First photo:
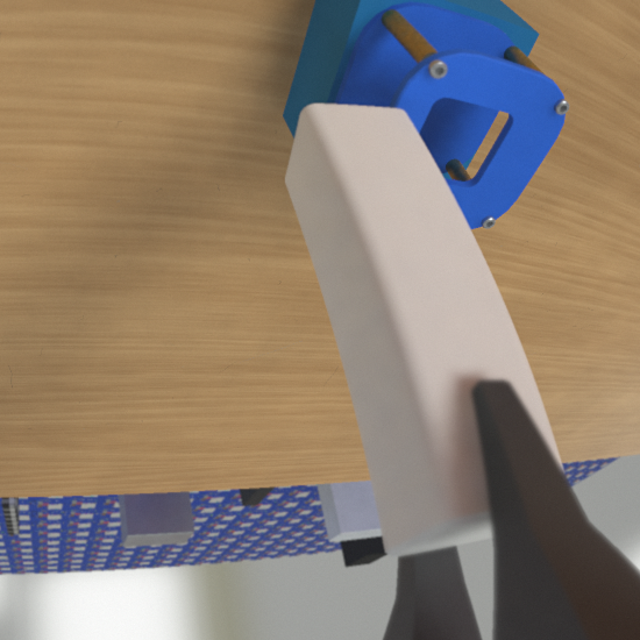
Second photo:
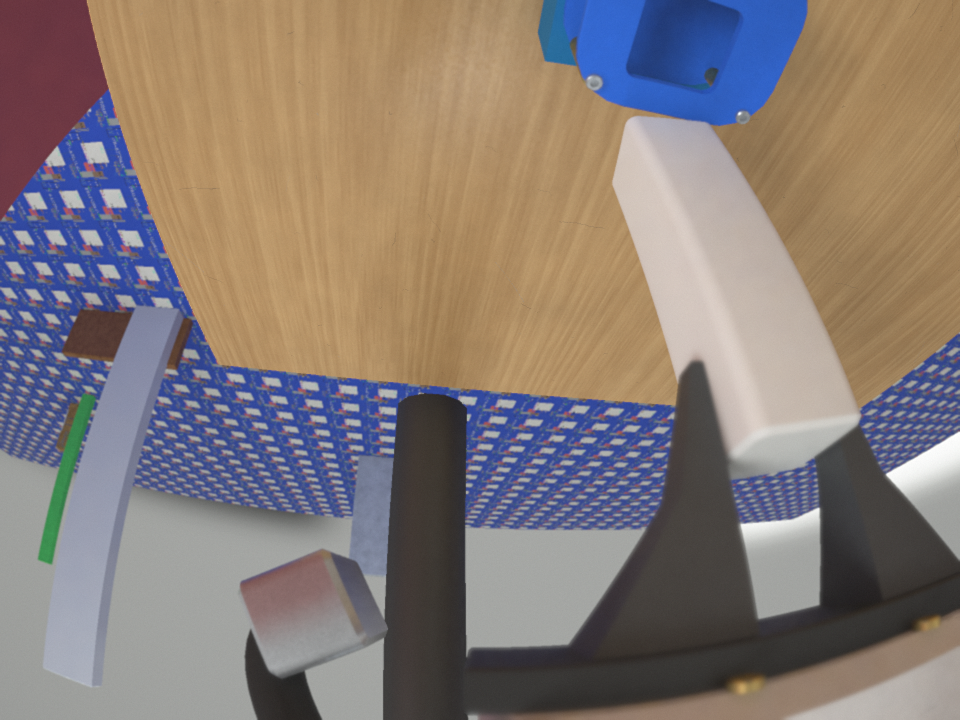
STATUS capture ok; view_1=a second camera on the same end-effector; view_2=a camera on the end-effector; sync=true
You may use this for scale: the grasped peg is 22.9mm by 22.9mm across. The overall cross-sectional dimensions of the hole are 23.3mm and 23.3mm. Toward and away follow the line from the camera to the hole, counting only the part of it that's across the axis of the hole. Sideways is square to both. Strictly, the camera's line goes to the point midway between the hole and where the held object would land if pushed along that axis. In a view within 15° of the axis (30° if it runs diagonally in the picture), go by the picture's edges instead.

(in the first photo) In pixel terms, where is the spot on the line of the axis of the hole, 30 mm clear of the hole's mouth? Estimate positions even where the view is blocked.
[520, 242]
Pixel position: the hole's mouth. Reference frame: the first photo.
[458, 145]
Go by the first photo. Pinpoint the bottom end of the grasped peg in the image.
[343, 146]
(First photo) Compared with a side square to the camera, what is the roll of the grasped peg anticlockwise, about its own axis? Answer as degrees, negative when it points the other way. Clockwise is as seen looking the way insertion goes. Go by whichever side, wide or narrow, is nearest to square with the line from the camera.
-33
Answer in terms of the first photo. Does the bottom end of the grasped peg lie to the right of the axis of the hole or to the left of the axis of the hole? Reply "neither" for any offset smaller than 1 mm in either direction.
Left
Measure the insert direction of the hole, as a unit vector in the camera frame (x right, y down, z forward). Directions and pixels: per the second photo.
[0.01, -0.85, 0.53]
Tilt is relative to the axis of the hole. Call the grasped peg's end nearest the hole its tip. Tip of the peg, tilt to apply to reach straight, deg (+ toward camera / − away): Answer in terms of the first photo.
-3°
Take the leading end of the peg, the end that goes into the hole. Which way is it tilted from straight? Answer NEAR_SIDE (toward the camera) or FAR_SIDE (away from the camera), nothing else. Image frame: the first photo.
NEAR_SIDE
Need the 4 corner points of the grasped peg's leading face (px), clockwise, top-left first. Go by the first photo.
[305, 104], [403, 110], [374, 182], [286, 181]
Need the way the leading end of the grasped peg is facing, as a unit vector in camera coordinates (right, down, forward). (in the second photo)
[-0.06, -0.85, 0.52]
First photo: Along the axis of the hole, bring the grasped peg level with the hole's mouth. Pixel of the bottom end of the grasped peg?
[339, 138]
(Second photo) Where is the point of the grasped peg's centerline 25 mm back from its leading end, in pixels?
[694, 222]
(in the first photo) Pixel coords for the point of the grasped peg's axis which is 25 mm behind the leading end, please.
[384, 237]
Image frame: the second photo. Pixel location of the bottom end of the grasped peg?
[660, 154]
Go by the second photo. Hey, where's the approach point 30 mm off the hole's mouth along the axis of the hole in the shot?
[735, 109]
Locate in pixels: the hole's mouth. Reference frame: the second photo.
[685, 43]
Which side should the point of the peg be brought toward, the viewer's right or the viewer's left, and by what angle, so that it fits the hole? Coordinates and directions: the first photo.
The viewer's left, 3°
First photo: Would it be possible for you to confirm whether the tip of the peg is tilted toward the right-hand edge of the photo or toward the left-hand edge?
It is tilted toward the right-hand edge.
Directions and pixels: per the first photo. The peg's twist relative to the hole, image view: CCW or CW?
CCW
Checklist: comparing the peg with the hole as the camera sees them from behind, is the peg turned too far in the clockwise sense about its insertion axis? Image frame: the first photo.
No
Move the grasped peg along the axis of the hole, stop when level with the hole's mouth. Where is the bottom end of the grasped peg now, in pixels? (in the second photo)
[657, 148]
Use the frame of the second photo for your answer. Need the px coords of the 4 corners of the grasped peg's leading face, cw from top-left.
[629, 116], [708, 124], [686, 187], [613, 184]
